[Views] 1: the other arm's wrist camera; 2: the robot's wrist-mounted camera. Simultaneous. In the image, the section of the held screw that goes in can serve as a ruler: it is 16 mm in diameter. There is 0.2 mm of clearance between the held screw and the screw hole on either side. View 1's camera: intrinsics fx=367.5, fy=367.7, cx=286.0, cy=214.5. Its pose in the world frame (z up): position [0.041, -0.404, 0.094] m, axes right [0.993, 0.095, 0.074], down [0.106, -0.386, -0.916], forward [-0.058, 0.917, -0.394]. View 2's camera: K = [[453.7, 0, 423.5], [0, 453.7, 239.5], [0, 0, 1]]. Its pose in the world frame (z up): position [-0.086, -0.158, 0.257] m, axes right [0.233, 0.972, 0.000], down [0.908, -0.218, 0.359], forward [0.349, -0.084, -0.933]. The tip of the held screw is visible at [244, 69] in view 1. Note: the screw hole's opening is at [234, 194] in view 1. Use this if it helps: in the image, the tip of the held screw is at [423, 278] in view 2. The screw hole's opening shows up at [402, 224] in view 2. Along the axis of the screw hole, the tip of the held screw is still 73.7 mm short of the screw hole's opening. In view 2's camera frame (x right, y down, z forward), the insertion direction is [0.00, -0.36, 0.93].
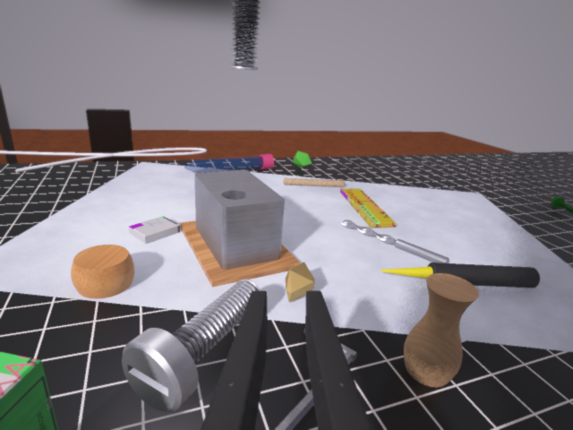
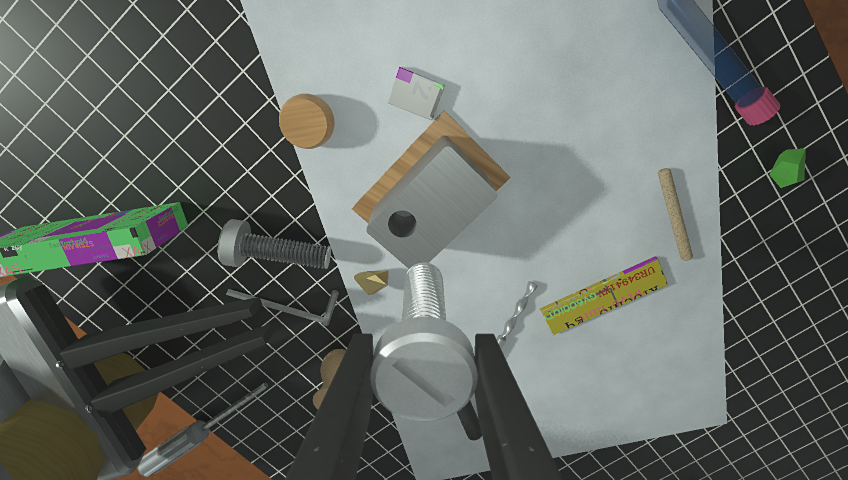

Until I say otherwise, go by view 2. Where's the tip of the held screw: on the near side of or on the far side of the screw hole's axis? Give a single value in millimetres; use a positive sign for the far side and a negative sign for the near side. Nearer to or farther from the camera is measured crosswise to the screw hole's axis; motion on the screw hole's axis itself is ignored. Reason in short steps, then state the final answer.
View 2: leading end at [423, 278], screw hole at [402, 224]
View 1: leading end at [244, 69], screw hole at [234, 194]
Let g be the gap along the axis, d the offset away from view 2's camera, and s the offset to the right in view 2
s ≈ 12.2 mm
In view 2 it looks 21.4 mm out along the axis: 0.33 g + 0.94 d - 0.07 s = 21.4
In view 1 it looks 73.2 mm out along the axis: 0.94 g - 0.18 d + 0.3 s = 73.2
Solving: g = 73.6 mm, d = -2.2 mm
Final answer: -2.2
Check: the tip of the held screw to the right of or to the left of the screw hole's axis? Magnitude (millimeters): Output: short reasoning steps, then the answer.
Leading end at [423, 278], screw hole at [402, 224]
Gap along the axis ≈ 73.7 mm
Pushed straight in, it lands at [424, 222]
Its miss has a component of 21.5 px right
Scale that way ≈ 1.75 px/mm
Offset = 21.5 / 1.75 = 12.3 mm
Final answer: Right, 12.3 mm
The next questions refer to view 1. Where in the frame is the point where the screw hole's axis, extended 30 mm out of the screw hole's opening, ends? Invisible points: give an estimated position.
[235, 147]
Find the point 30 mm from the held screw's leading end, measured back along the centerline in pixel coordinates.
[246, 10]
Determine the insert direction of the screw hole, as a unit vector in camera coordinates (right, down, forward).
[-0.07, 0.92, 0.39]
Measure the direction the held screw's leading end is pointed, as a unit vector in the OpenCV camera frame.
[-0.07, 0.92, 0.39]
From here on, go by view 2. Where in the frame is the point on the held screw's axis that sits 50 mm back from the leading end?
[423, 348]
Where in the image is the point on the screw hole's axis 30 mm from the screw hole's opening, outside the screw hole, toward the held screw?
[399, 243]
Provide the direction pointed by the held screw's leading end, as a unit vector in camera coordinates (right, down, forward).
[0.00, -0.36, 0.93]
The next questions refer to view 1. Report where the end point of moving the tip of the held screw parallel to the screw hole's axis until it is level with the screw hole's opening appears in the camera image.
[241, 188]
